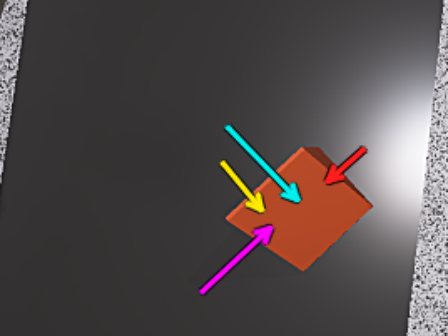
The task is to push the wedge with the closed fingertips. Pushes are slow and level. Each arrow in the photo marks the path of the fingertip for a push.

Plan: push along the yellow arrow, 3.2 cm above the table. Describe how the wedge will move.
It slides, and turns counterclockwise by about 20° (seen from above).
